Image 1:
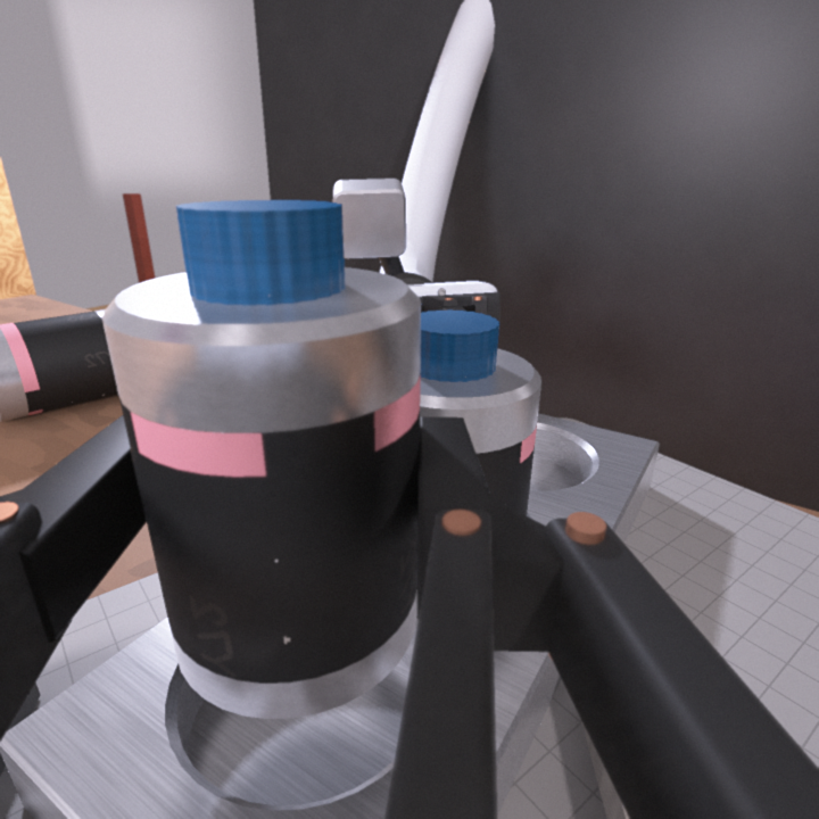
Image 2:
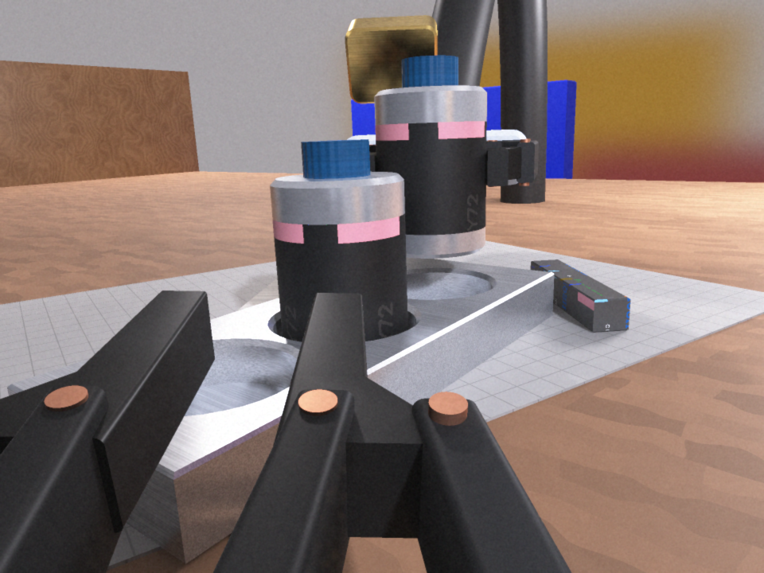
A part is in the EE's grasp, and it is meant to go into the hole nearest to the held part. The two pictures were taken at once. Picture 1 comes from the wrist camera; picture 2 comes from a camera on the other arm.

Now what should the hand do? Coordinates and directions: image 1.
It's lined up and straight, so slide it straight in.
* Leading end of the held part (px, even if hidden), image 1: (300, 620)
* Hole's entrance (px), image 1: (307, 670)
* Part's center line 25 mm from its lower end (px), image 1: (291, 516)
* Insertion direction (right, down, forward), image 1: [-0.01, 0.92, 0.40]
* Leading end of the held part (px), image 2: (432, 248)
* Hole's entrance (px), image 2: (432, 282)
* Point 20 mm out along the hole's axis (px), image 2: (431, 238)
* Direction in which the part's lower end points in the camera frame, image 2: [0.03, 0.97, 0.25]
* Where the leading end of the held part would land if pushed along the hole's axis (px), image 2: (432, 281)
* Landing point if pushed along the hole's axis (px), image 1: (305, 675)

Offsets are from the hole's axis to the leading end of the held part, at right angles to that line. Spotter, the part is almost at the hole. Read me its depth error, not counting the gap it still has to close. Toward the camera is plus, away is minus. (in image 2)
-1.2 mm
